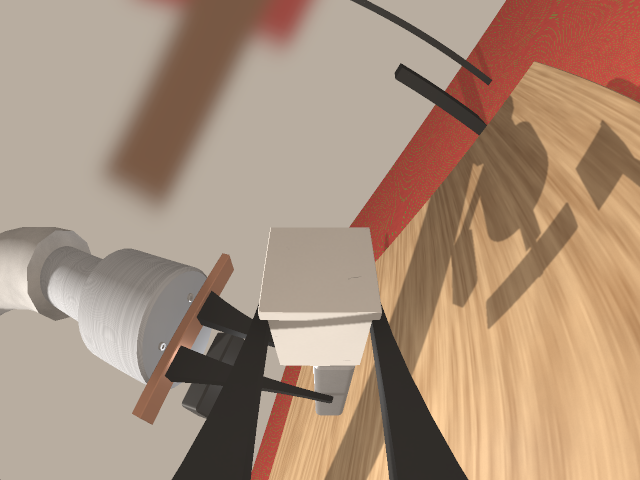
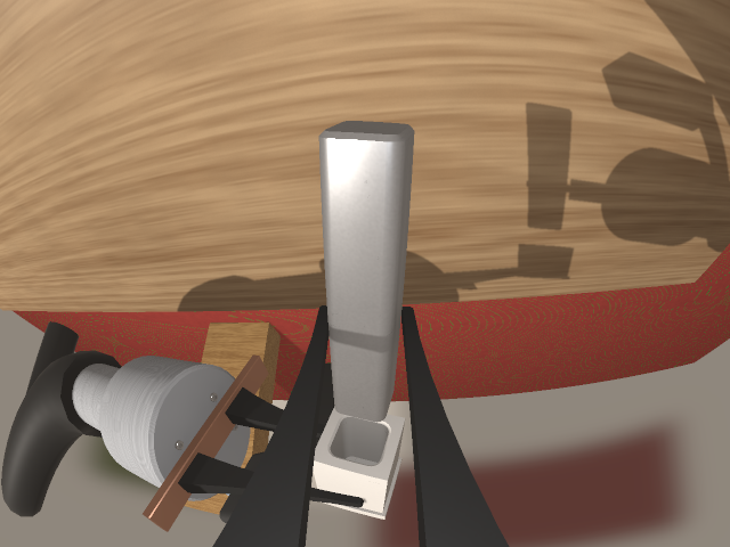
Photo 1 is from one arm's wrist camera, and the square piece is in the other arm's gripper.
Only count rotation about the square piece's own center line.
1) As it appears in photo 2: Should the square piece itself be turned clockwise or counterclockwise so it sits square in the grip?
Counterclockwise

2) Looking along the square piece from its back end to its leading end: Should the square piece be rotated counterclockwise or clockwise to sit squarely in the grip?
Counterclockwise

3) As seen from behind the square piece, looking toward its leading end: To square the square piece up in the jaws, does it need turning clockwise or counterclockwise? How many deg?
15 degrees counterclockwise
